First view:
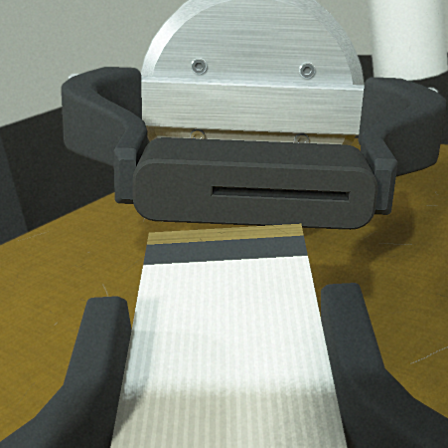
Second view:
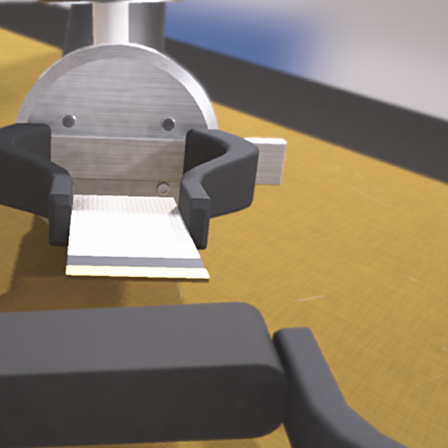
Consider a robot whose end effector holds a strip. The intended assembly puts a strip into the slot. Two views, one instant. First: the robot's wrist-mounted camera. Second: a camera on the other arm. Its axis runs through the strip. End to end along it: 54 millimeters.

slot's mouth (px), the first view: (280, 194)
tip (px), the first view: (225, 230)
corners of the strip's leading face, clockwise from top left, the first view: (149, 232), (300, 223), (300, 229), (150, 237)
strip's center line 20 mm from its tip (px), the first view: (225, 298)
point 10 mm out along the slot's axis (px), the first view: (283, 213)
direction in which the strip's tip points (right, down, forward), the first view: [-0.01, -0.46, 0.89]
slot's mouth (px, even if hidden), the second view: (76, 338)
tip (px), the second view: (138, 278)
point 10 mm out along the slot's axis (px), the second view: (79, 304)
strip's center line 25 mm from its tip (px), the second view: (130, 233)
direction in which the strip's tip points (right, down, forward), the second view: [0.03, 0.34, -0.94]
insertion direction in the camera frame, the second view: [0.00, 0.45, -0.89]
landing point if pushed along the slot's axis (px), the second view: (142, 337)
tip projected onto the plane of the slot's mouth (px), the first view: (227, 193)
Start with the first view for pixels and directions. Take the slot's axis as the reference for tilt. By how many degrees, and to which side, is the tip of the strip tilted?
1.6° to the left
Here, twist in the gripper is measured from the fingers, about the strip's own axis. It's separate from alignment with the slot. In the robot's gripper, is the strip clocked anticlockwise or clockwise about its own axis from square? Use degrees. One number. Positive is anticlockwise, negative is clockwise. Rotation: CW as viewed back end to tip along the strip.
0.0
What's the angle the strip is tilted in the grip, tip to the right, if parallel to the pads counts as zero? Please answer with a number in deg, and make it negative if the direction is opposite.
0.0
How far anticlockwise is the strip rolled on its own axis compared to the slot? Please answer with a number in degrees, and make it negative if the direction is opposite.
5.6
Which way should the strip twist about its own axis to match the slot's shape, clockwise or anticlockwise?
clockwise
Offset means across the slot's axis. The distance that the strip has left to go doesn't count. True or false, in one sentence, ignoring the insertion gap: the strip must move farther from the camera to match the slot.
True, it must move farther from the camera.
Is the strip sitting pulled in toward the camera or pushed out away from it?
Pulled in toward the camera, 0.6 mm.
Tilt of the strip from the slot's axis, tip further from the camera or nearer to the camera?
nearer
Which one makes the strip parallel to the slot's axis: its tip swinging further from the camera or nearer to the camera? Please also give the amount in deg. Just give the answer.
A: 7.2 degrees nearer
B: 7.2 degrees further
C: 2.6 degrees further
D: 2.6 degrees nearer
B
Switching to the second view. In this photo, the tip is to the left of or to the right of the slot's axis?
right
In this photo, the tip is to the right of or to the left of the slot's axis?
right
